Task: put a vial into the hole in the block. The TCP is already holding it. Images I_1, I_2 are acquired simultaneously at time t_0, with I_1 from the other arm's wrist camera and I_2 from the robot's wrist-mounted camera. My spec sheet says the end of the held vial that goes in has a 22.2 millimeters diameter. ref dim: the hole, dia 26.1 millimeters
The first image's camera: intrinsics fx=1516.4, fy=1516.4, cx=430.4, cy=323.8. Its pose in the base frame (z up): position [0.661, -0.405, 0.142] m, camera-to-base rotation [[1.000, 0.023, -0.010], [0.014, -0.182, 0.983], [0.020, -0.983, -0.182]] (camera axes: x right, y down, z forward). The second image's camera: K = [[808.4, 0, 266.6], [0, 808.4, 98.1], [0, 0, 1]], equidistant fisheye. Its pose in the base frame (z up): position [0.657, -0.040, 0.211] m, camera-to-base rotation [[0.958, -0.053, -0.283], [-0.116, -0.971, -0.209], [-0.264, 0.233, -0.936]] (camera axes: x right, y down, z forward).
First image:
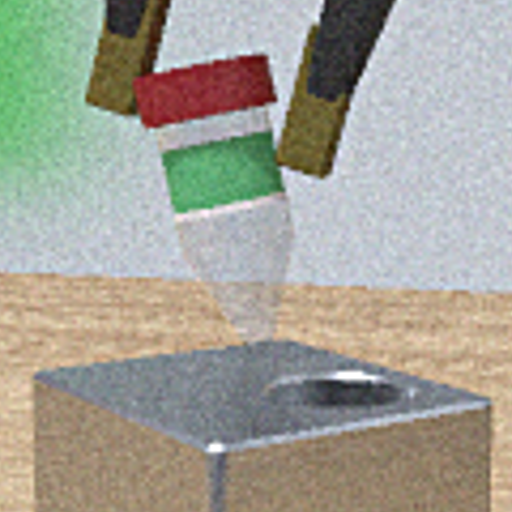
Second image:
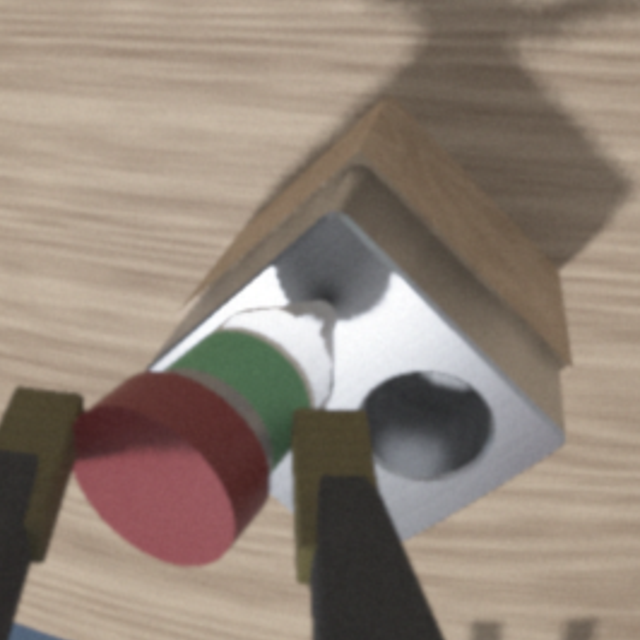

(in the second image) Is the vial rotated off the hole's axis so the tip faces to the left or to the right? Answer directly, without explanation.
right
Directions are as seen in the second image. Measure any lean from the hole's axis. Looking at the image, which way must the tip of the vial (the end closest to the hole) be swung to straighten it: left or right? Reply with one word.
left
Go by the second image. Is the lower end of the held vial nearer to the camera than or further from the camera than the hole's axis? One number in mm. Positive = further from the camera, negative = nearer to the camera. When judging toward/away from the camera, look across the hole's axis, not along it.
-22
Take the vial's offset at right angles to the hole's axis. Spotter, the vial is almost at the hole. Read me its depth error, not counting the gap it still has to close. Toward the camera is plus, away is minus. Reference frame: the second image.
+22 mm
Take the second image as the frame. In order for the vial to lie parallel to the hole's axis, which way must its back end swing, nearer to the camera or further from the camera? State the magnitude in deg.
2 deg nearer
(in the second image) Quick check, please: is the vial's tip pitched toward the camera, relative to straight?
Yes
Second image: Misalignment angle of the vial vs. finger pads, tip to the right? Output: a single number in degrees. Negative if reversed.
+28
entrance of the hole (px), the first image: (338, 389)
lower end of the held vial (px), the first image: (261, 342)
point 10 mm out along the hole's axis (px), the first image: (338, 335)
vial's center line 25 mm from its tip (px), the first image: (233, 220)
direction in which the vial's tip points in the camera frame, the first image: [0.20, 0.97, 0.15]
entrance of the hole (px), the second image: (424, 428)
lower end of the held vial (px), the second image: (322, 314)
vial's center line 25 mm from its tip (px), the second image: (257, 381)
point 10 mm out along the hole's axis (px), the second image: (419, 460)
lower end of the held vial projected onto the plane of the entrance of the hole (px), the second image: (325, 307)
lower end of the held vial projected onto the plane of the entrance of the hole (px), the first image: (261, 356)
